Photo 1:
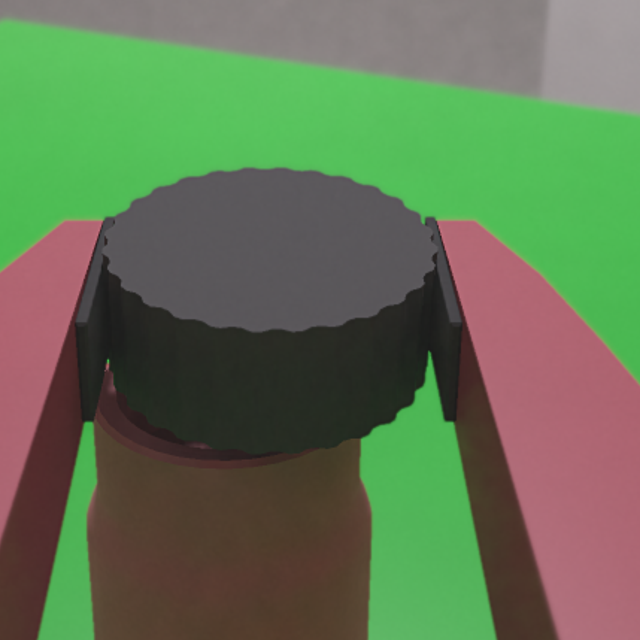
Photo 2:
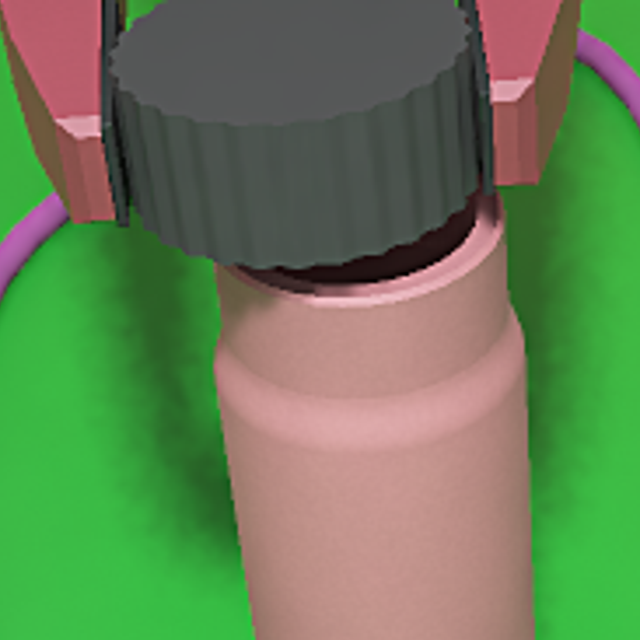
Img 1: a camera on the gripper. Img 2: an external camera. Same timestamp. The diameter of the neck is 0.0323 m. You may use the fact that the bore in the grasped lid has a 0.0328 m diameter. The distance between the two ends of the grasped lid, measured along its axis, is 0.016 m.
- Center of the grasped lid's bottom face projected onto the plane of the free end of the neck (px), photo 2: [311, 217]
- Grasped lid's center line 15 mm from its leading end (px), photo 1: [270, 244]
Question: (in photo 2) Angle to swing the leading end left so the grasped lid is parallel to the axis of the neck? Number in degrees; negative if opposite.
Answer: 1
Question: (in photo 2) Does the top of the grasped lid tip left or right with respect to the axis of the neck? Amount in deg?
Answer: Left, 1 deg
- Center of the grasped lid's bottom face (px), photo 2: [307, 180]
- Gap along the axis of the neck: 4.5 mm
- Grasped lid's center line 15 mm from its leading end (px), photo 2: [290, 46]
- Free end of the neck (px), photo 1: [227, 387]
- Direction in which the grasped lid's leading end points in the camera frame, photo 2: [0.06, 0.73, 0.68]
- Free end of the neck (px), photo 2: [356, 214]
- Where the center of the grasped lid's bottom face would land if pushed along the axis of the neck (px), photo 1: [268, 388]
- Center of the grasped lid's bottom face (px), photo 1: [268, 355]
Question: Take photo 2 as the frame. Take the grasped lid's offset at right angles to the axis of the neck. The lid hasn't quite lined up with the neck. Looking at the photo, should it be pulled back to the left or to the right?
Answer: It should be pulled back to the right.
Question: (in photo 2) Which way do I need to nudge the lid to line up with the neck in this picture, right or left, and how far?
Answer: Right, 4.9 mm
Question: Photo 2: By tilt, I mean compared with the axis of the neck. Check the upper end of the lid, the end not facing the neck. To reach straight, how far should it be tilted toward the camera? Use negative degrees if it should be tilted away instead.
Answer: 5°
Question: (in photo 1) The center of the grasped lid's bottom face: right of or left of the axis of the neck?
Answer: Right
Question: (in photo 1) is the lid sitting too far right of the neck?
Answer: yes
